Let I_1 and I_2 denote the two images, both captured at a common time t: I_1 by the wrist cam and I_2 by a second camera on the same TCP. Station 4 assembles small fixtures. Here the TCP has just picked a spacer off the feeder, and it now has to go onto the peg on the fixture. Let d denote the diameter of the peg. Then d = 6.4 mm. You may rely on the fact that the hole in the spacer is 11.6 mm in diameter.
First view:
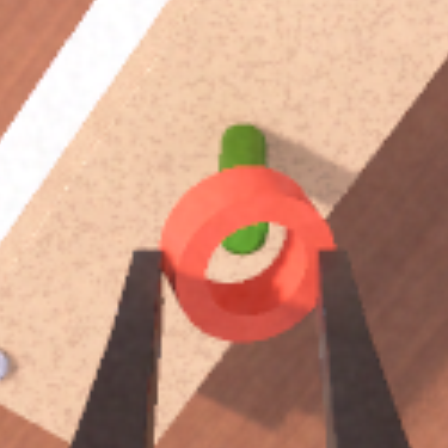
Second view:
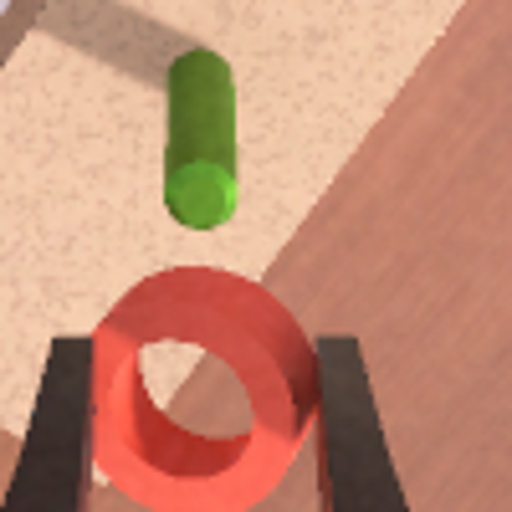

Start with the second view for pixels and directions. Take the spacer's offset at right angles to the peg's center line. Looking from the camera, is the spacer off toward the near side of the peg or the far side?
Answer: Far side
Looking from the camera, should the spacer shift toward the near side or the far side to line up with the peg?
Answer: Near side
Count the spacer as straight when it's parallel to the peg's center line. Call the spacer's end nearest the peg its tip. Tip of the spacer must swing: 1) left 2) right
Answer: 1
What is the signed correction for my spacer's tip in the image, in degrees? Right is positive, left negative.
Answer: -18.3°
